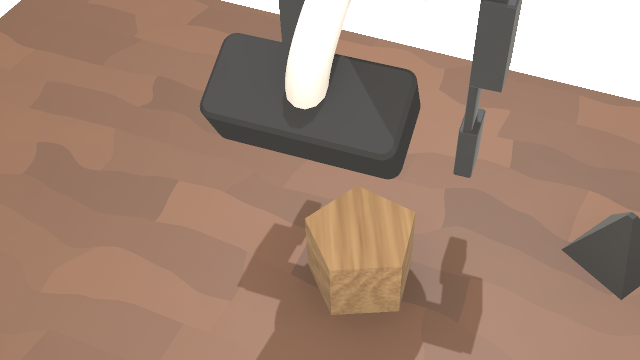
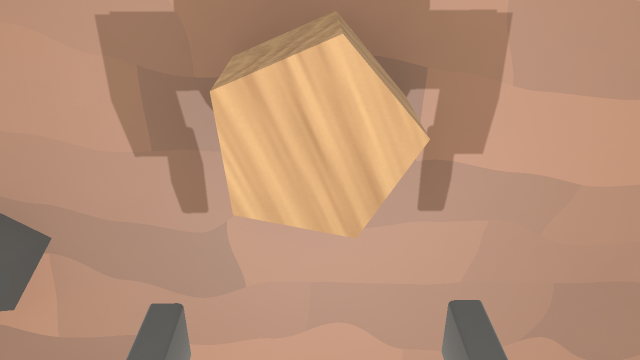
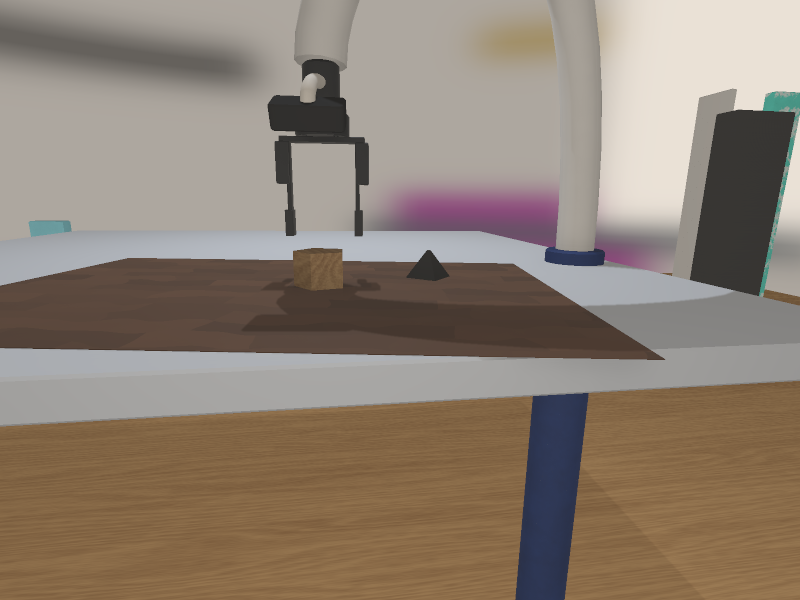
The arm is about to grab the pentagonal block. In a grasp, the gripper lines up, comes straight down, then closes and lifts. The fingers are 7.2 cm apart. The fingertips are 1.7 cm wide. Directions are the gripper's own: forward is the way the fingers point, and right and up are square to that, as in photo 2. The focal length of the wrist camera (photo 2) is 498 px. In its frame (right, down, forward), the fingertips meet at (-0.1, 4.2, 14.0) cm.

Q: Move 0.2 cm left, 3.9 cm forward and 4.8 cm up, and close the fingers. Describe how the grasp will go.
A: It's held firmly, and lifts cleanly.

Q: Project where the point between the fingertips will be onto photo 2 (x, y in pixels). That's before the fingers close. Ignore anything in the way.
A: (309, 119)

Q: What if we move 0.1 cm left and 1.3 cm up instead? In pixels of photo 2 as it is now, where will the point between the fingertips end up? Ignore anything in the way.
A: (314, 293)

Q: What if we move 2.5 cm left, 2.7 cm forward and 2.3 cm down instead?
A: (244, 326)

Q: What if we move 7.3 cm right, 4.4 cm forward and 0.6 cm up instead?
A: (521, 224)

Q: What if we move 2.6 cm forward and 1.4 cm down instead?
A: (316, 306)

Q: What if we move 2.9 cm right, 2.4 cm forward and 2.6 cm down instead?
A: (400, 335)

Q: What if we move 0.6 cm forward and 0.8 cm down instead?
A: (316, 334)

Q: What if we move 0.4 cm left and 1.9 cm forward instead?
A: (303, 285)
